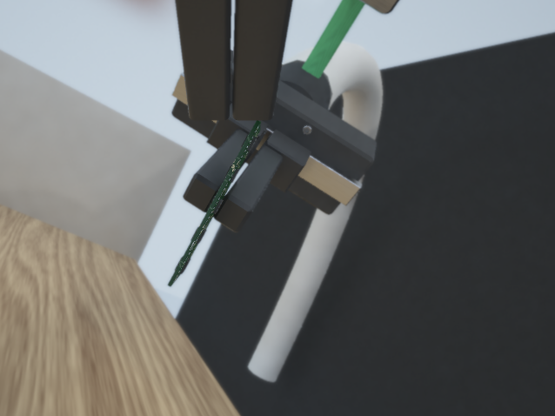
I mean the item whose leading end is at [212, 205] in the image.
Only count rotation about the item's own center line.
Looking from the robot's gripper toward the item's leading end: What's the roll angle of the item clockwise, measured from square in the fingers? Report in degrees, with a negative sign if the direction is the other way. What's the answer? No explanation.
+3.8
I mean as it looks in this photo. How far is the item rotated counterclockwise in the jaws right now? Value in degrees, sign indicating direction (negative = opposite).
+3.8
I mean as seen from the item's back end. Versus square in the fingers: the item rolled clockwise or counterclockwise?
Clockwise
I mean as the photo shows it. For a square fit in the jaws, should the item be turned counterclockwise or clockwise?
Clockwise
